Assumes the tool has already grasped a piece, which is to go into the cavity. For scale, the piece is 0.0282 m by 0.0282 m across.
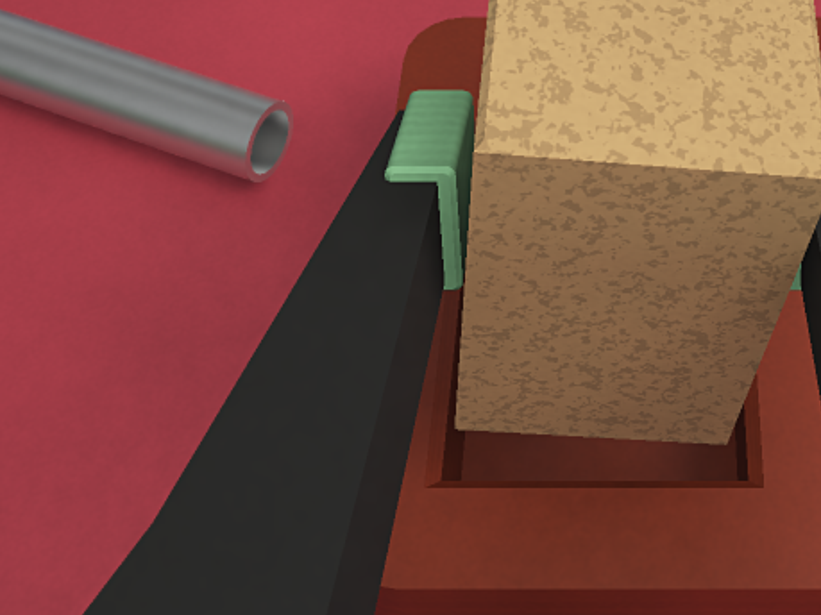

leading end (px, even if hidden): [594, 318]
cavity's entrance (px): [597, 334]
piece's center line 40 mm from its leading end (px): [641, 94]
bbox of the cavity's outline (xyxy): [439, 213, 749, 474]
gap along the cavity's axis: 12.3 mm

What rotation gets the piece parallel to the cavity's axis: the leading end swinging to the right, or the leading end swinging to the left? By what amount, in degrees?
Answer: right, 7.4 deg

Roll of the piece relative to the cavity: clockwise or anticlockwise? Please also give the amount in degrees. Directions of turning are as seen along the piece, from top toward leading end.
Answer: 0.0 deg

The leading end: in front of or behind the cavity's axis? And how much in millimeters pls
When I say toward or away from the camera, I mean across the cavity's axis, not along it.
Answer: in front, 4.7 mm
